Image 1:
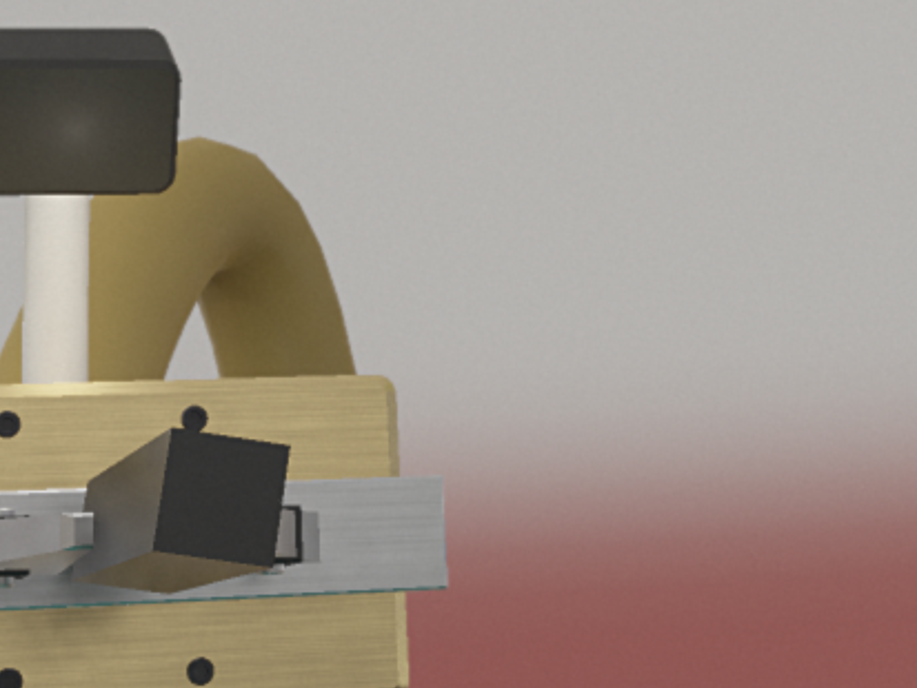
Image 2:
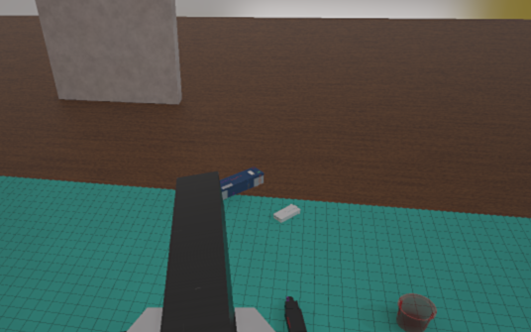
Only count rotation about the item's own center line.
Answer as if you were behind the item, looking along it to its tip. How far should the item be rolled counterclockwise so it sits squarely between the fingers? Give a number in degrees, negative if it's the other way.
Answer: -10
